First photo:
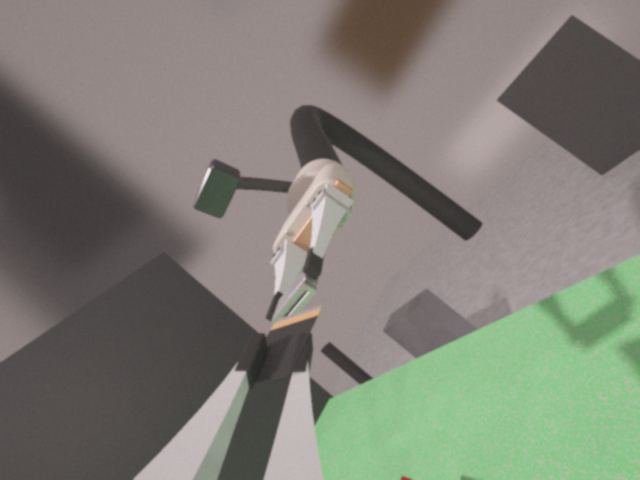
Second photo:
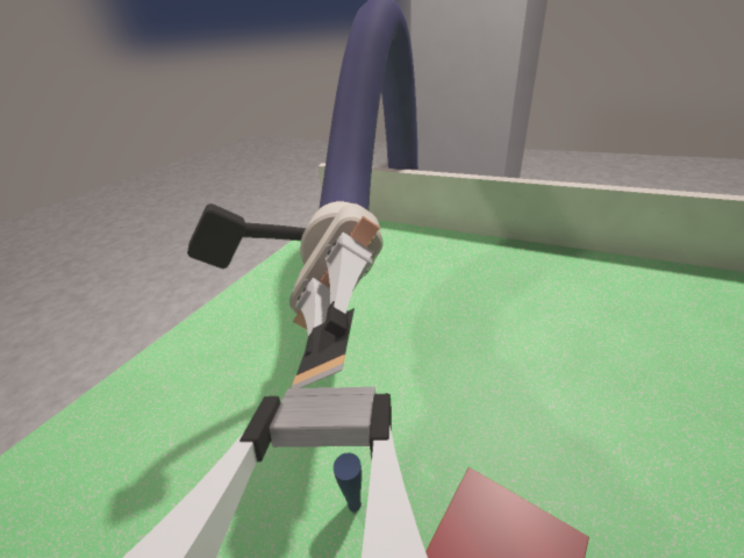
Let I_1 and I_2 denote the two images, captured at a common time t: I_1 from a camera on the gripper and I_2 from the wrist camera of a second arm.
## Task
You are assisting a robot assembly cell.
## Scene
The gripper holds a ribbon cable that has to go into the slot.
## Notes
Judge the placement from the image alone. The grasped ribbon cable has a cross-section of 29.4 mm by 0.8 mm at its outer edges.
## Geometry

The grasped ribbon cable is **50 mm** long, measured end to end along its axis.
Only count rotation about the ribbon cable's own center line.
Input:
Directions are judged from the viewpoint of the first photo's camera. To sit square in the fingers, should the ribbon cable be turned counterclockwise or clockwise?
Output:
Clockwise
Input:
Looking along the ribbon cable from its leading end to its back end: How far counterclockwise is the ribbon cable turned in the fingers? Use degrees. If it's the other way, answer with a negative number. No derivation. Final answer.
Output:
-24.4
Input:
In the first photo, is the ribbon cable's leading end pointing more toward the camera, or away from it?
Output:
Away
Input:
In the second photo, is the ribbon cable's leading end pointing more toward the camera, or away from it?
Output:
Toward
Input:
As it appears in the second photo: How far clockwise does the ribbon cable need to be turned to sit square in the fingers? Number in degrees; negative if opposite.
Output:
-24.4
